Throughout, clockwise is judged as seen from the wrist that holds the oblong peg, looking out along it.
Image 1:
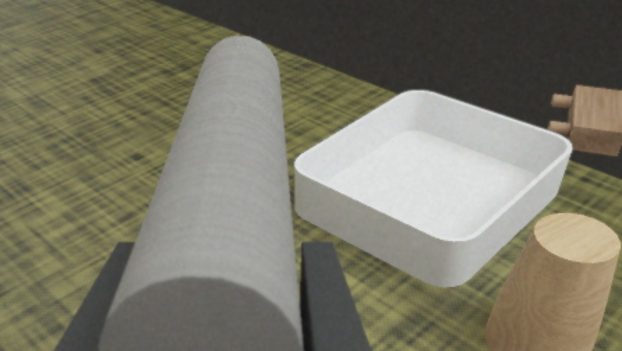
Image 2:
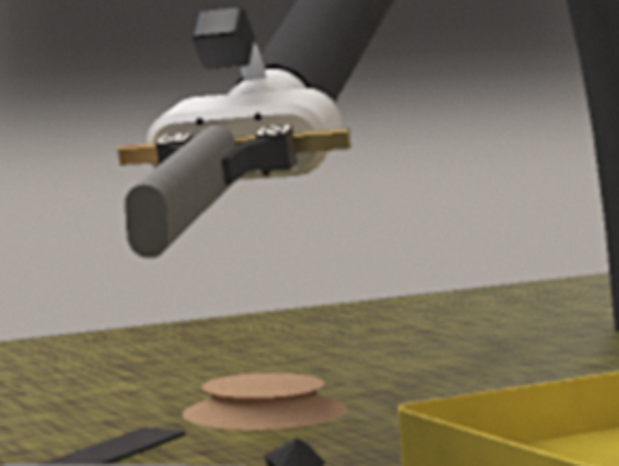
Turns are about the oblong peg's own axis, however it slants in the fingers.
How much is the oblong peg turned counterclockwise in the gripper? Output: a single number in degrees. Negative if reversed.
5
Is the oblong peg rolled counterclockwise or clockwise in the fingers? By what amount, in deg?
5° counterclockwise
